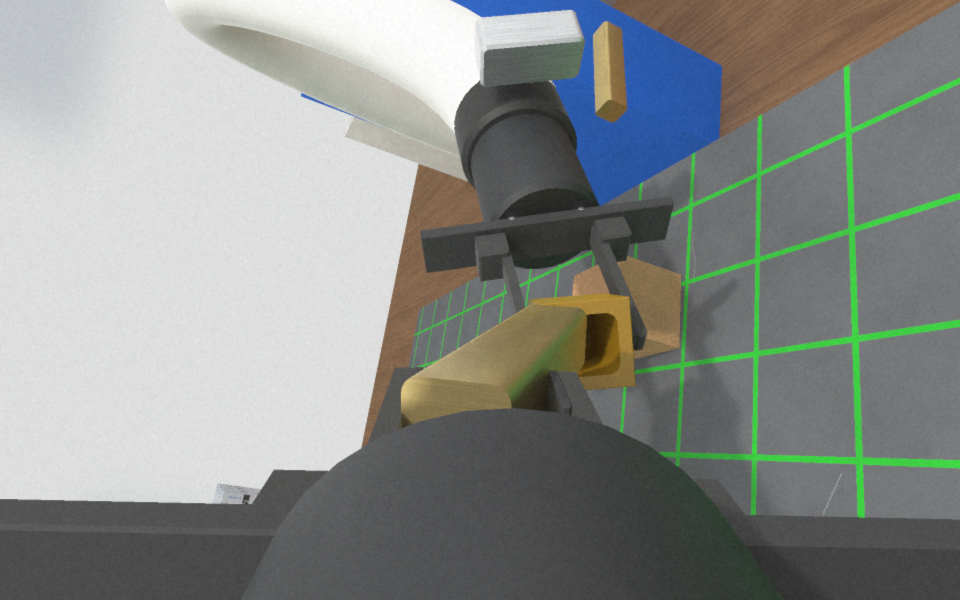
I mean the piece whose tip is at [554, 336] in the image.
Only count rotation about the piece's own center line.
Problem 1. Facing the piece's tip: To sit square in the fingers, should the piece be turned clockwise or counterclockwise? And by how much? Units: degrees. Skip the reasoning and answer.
0°

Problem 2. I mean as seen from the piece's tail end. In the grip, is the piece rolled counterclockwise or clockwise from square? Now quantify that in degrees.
0°
